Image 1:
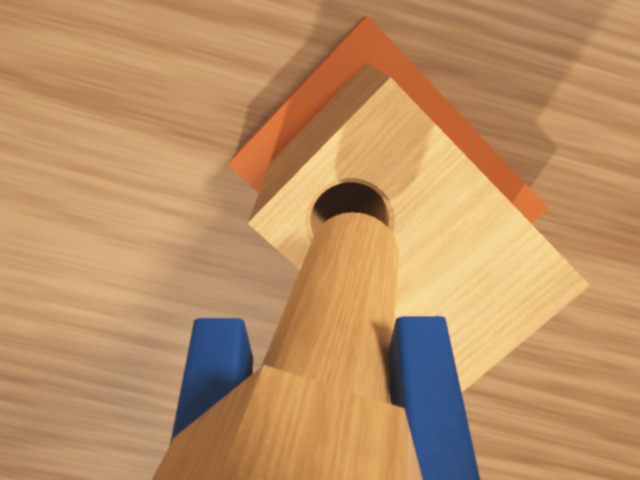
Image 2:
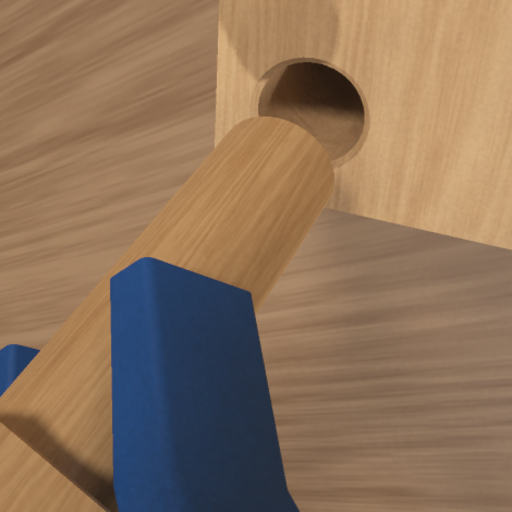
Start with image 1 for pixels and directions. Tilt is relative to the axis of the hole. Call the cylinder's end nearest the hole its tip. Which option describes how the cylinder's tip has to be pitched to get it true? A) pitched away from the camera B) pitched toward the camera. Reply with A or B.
A
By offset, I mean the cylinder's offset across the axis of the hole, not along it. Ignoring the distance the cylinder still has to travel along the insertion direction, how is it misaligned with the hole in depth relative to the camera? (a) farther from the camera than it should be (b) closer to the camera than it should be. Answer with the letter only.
a
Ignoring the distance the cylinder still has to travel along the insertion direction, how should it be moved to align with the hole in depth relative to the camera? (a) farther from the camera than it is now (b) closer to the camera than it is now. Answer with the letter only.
b
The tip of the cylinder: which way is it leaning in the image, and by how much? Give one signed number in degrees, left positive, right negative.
-9.0°
